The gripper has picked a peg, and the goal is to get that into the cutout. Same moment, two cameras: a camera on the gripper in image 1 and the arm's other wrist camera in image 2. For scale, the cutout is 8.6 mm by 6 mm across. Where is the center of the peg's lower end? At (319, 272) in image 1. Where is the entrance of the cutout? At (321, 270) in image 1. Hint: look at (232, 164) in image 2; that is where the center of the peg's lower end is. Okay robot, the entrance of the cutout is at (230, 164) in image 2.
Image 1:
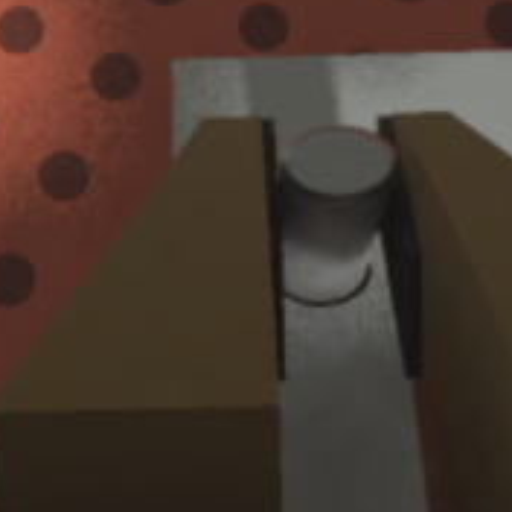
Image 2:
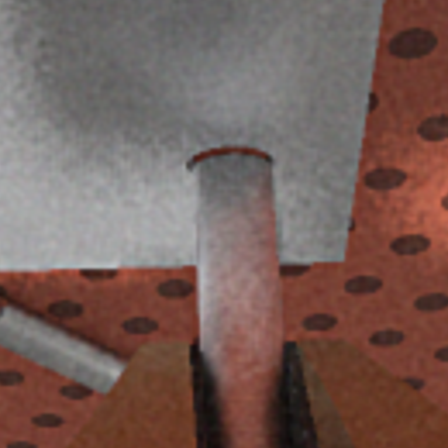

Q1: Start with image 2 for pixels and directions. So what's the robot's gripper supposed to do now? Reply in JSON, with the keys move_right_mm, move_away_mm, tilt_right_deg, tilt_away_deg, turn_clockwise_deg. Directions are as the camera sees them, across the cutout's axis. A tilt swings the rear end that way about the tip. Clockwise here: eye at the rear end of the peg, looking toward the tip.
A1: {"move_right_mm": -0.2, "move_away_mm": 0.1, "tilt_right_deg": 0, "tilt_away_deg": 0, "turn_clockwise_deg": 0}
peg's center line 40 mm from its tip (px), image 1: (338, 164)
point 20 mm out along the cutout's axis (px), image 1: (329, 224)
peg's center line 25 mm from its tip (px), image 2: (245, 400)
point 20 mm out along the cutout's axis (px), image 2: (240, 348)
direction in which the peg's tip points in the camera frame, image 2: [-0.01, -0.81, 0.59]
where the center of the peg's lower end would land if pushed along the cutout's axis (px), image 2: (232, 163)
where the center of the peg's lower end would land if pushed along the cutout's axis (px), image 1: (319, 272)

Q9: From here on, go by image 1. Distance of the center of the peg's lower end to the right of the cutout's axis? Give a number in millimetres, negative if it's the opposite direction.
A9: -0.2
